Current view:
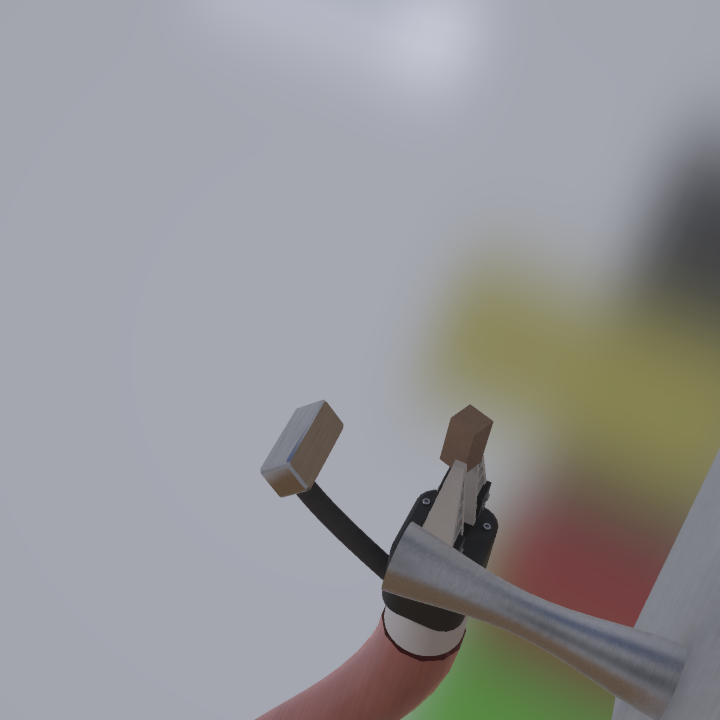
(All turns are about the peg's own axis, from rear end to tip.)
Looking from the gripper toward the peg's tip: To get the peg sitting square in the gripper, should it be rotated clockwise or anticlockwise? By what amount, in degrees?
Clockwise, 20°

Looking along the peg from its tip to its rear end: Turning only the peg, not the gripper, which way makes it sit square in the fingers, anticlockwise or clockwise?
Anticlockwise
